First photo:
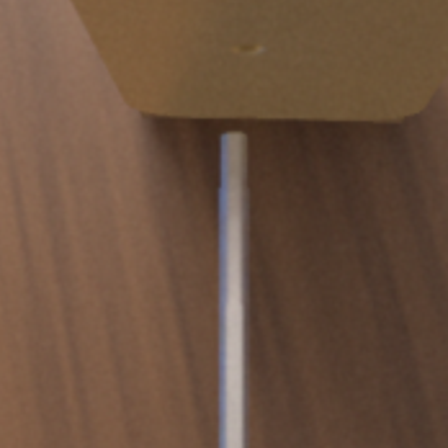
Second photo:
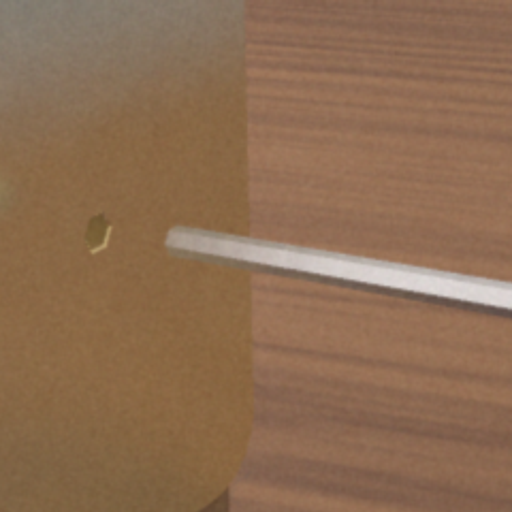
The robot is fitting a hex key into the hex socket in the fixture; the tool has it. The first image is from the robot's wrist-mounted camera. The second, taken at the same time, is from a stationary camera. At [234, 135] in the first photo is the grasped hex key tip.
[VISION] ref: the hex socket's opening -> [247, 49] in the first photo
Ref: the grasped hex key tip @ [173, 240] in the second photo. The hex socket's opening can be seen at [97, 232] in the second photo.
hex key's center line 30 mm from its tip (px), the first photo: [234, 416]
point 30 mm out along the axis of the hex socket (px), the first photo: [242, 312]
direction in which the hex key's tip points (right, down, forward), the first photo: [0.00, -0.94, 0.33]
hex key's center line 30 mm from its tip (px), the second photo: [445, 289]
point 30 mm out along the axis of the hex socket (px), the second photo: [348, 296]
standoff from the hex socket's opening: 10.6 mm
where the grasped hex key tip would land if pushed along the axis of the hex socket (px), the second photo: [88, 219]
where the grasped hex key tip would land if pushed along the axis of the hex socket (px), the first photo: [236, 44]
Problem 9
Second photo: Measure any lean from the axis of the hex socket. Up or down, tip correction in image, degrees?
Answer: Up 3°
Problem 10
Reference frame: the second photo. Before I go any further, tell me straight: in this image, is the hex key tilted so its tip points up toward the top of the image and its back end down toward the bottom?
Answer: No
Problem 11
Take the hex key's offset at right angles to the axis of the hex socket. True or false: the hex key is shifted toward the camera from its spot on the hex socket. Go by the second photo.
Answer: True
